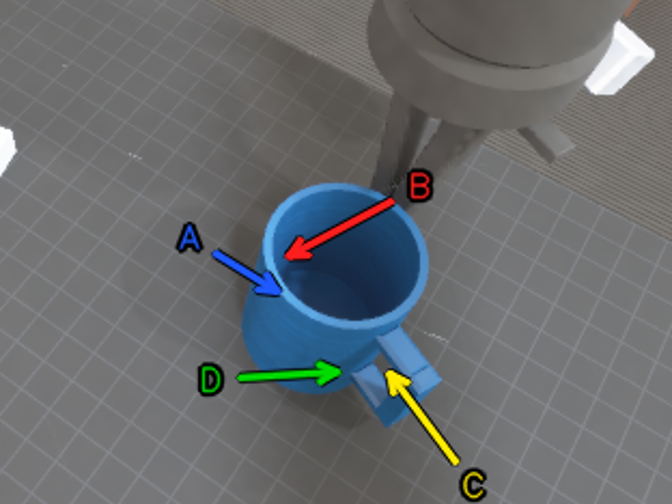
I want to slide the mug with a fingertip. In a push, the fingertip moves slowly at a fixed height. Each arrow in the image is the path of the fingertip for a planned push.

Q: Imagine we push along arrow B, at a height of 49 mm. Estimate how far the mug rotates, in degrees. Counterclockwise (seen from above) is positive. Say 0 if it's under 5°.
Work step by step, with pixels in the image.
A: The push goes from (391, 201) to (289, 255).
In the image, it goes mostly left.
The center of mass is at (331, 309). Projected to the push's height, it's at (337, 298).
The push's line passes above the center of mass.
Pushing left, above the center of mass, turns it counterclockwise.
Answer: 37
